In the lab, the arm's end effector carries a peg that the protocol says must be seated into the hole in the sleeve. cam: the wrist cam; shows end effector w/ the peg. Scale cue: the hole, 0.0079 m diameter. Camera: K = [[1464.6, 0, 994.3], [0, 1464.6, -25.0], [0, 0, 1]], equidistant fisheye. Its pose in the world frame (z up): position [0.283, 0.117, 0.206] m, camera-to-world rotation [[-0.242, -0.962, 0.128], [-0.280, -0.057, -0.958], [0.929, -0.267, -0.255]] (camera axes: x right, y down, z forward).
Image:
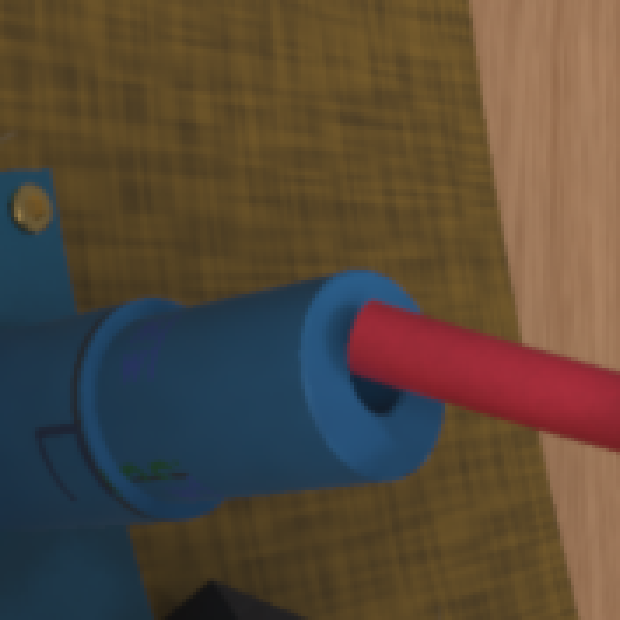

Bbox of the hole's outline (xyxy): [351, 335, 404, 413]
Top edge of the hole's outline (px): [370, 335]
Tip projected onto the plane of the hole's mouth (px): [349, 339]
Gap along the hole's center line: 2.2 mm
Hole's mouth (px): [378, 374]
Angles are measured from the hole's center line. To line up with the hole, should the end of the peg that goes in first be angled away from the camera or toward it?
away
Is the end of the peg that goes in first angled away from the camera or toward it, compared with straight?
toward
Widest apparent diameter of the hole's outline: 79 px
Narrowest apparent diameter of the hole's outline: 51 px
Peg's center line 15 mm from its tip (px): [504, 379]
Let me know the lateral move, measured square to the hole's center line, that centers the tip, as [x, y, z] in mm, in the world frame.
[-4.0, -3.2, 0.0]
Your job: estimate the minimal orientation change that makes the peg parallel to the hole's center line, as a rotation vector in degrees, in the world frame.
[-17, 27, 0]
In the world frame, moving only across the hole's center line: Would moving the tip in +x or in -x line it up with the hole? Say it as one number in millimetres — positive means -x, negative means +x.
4.0
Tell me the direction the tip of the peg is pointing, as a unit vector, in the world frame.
[0.45, 0.28, -0.85]
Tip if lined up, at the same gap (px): [394, 371]
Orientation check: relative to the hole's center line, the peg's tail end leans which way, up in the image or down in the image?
Down
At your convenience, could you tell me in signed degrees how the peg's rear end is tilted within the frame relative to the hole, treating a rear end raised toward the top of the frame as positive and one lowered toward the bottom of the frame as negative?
-26°
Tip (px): [364, 336]
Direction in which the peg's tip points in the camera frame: [-0.97, -0.22, 0.00]
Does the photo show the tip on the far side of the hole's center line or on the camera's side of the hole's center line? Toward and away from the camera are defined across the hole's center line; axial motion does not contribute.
Camera's side
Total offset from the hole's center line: 5.1 mm
